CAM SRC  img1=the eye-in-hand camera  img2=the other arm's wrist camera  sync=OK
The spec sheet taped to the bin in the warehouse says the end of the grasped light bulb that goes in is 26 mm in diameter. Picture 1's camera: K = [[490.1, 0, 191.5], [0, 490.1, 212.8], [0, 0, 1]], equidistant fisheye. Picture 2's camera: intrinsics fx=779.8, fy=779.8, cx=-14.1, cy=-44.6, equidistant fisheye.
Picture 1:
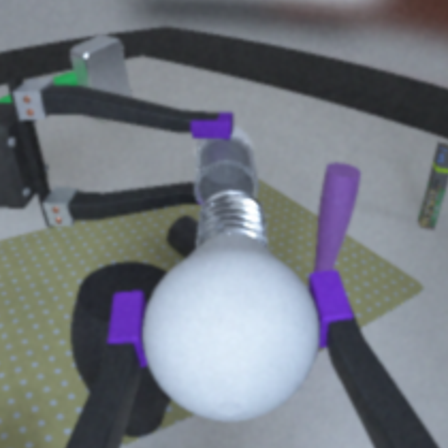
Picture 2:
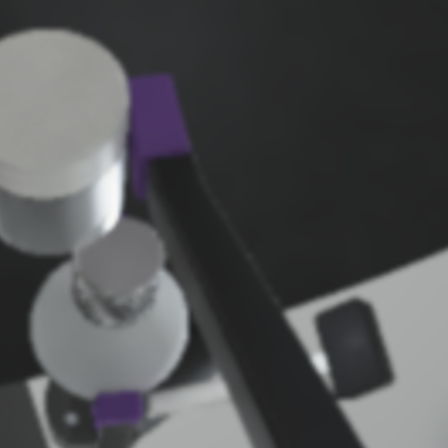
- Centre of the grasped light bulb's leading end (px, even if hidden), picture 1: (232, 215)
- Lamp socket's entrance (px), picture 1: (226, 189)
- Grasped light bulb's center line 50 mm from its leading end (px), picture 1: (231, 314)
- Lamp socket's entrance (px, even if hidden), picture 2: (52, 192)
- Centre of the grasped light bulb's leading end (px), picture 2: (119, 254)
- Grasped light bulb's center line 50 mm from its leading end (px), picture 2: (110, 317)
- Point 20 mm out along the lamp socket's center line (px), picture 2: (55, 229)
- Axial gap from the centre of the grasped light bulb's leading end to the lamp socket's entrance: 4.5 cm
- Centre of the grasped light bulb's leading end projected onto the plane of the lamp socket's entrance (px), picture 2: (125, 178)
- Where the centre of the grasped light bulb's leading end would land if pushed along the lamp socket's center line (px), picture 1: (228, 158)
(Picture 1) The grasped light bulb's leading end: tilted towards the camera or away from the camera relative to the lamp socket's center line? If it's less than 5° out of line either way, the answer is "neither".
neither
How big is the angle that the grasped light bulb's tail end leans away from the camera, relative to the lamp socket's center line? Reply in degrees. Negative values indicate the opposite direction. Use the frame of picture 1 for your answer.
1
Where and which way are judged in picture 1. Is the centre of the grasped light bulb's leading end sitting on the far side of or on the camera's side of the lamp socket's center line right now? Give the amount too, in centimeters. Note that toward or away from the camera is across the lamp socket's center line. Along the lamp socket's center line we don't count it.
Camera's side, 1.7 cm
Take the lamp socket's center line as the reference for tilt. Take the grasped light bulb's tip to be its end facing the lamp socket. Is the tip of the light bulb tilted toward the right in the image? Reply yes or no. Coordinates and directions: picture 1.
yes
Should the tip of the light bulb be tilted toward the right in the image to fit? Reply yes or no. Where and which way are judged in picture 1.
no
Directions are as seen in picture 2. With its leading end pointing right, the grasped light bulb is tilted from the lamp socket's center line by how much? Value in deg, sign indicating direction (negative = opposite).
1
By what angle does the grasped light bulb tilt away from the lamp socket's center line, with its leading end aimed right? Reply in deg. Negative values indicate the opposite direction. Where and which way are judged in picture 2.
1
